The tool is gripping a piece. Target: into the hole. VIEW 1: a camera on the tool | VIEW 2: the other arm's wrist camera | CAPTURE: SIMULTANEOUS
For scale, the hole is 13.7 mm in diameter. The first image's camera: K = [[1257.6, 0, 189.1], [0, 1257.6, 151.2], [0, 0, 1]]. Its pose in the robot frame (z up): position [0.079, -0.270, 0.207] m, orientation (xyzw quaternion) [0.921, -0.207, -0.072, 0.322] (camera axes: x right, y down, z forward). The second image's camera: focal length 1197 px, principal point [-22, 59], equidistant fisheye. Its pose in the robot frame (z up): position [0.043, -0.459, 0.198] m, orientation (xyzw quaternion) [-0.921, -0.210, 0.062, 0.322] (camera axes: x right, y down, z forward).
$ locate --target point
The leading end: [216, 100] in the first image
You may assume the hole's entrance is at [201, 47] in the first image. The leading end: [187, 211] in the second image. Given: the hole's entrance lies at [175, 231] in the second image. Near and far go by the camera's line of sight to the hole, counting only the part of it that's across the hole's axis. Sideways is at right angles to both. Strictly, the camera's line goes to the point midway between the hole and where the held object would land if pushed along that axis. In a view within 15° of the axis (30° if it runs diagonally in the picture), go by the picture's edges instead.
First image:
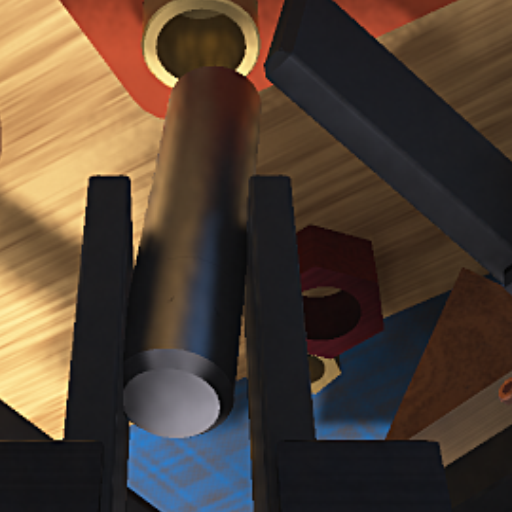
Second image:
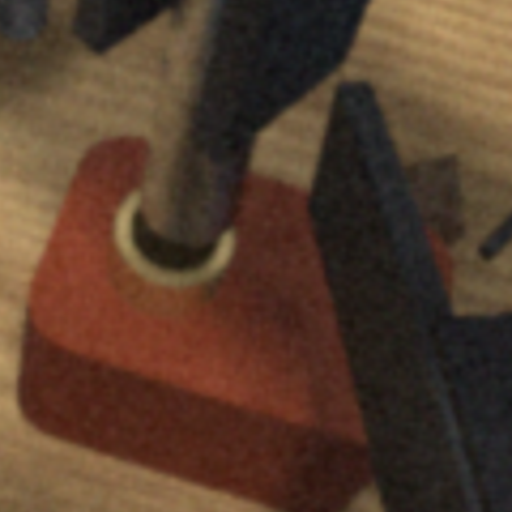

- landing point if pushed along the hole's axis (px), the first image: [214, 59]

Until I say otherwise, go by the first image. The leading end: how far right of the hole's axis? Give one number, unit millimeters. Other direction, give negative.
2.1
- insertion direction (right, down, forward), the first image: [0.00, -0.62, 0.78]
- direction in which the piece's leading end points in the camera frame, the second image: [0.00, 0.70, 0.71]

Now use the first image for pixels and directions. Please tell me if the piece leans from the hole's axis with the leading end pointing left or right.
right

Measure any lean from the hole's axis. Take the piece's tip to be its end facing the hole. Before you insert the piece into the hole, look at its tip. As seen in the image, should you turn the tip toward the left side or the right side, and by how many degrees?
The left side, 5.5 degrees

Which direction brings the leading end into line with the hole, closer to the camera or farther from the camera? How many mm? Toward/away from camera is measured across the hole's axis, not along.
2.2 mm closer

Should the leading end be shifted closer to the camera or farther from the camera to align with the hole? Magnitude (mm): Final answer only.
2.2 mm closer
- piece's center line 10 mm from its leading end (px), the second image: [197, 165]
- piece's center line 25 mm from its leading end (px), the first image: [200, 204]
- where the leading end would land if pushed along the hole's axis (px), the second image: [175, 249]
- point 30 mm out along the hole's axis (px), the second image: [212, 111]
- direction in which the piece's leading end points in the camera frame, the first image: [0.10, -0.57, 0.81]

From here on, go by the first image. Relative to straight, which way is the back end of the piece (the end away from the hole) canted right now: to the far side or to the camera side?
Camera side

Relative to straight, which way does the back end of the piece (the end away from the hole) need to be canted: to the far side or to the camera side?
Far side

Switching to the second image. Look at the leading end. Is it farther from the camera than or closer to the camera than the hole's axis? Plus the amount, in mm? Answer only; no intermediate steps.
2.9 mm closer

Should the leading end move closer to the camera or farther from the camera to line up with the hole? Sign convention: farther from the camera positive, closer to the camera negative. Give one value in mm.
2.9
